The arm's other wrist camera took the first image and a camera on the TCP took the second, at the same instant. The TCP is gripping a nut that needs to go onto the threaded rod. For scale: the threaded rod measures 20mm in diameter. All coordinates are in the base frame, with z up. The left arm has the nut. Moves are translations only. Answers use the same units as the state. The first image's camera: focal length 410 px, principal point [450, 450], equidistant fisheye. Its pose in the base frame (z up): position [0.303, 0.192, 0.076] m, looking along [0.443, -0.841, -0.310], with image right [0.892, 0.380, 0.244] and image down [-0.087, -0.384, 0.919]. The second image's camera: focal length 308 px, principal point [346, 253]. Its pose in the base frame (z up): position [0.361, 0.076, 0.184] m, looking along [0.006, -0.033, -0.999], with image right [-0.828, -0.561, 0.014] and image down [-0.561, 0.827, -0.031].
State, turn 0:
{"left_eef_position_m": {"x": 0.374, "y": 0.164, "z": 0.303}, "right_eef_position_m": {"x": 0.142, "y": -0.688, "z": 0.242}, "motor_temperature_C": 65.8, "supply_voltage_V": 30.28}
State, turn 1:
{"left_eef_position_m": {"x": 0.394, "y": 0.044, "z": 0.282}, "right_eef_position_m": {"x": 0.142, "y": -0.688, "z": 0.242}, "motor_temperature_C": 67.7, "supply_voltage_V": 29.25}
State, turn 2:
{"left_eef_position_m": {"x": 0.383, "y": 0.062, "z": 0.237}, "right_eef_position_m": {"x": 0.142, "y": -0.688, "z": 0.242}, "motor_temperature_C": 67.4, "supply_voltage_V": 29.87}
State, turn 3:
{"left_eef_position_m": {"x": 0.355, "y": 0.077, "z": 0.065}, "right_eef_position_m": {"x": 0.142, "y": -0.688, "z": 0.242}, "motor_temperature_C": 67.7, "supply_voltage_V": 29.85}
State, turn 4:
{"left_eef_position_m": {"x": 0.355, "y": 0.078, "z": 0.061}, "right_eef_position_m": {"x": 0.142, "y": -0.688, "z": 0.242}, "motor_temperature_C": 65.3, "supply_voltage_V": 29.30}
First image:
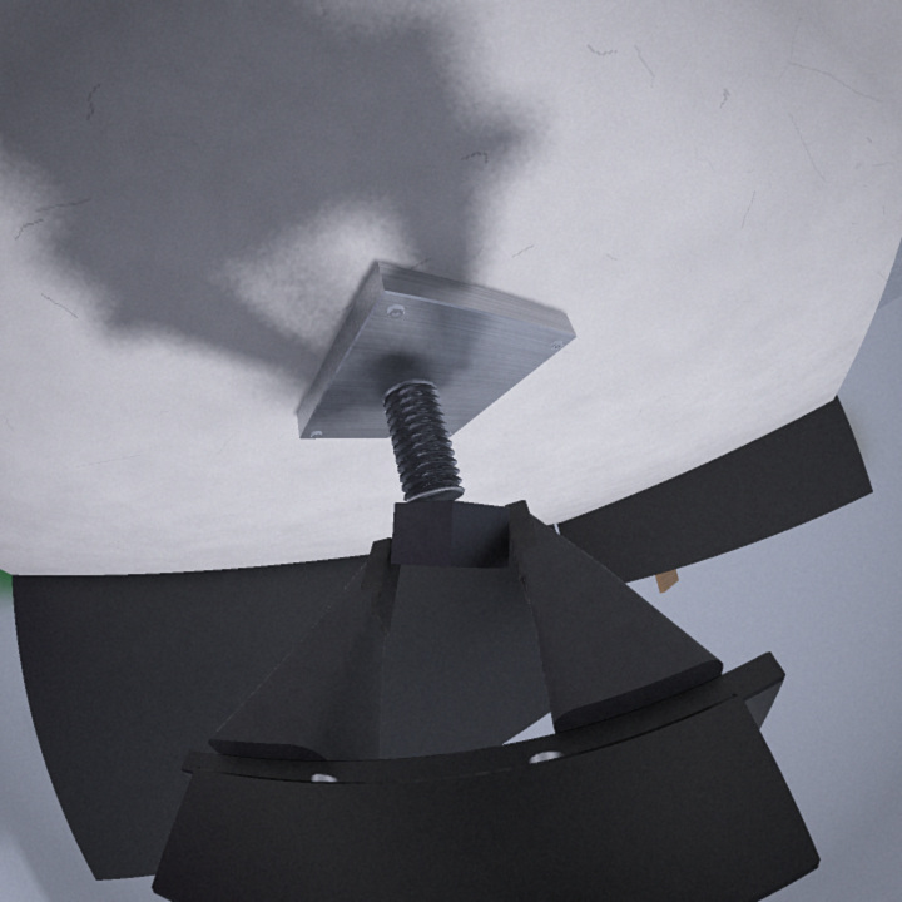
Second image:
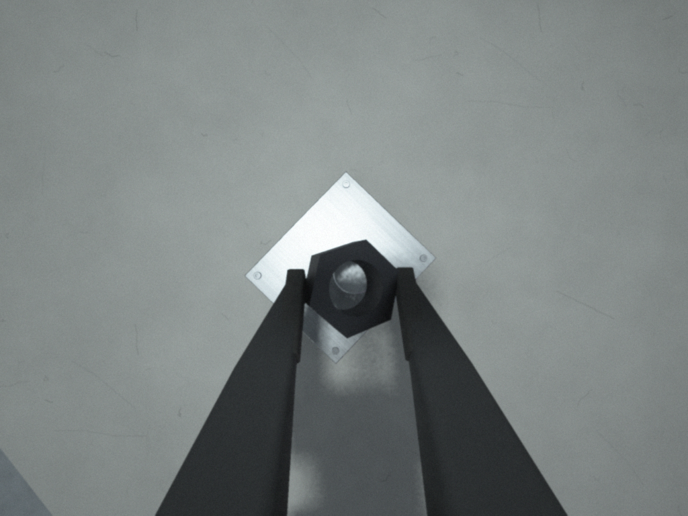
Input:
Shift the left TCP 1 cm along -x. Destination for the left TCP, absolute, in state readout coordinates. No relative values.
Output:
{"x": 0.345, "y": 0.078, "z": 0.061}
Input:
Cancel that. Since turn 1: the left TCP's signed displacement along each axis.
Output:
{"x": -0.039, "y": 0.034, "z": -0.221}
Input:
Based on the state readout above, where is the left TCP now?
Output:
{"x": 0.355, "y": 0.078, "z": 0.061}
